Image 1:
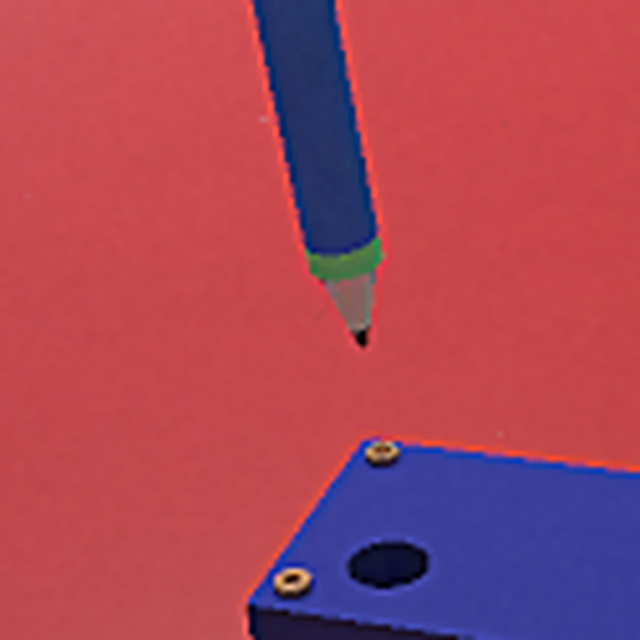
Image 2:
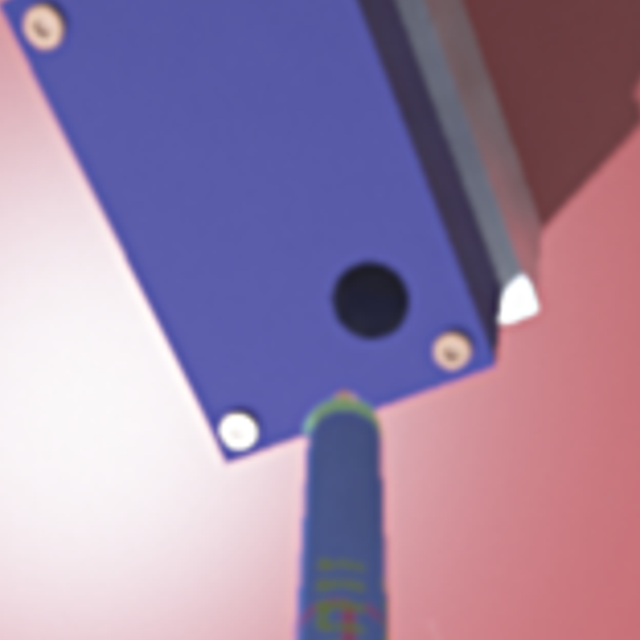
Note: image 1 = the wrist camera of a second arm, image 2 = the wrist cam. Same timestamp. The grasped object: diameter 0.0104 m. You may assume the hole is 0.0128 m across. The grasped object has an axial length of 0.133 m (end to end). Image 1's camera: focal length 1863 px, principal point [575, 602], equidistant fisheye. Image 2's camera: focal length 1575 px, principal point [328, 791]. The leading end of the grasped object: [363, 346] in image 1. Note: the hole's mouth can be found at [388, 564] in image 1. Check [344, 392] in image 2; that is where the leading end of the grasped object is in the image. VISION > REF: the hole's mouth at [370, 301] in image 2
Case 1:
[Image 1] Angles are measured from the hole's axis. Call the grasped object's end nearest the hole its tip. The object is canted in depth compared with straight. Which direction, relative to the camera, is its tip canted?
Away from the camera
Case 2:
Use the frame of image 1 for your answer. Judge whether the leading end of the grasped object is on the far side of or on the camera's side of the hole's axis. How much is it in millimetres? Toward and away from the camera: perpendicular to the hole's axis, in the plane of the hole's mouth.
0.2 mm to the camera's side
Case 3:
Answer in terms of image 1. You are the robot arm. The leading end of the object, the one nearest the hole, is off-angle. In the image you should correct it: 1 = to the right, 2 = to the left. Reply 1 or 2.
2
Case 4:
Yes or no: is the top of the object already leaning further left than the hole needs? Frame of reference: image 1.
yes
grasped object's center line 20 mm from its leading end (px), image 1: [338, 223]
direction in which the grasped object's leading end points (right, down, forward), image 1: [0.11, 0.76, 0.64]
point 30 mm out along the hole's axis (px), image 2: [347, 370]
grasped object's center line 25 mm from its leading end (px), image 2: [343, 470]
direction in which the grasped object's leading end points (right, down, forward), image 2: [0.01, -0.60, 0.80]
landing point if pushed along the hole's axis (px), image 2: [374, 303]
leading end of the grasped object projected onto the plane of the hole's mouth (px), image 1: [384, 565]
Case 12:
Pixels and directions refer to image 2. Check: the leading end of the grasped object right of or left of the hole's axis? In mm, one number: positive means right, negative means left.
+0.7
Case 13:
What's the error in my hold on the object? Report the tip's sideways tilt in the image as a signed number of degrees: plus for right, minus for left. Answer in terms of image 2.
-7°
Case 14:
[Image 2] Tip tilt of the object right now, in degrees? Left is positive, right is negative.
+7°
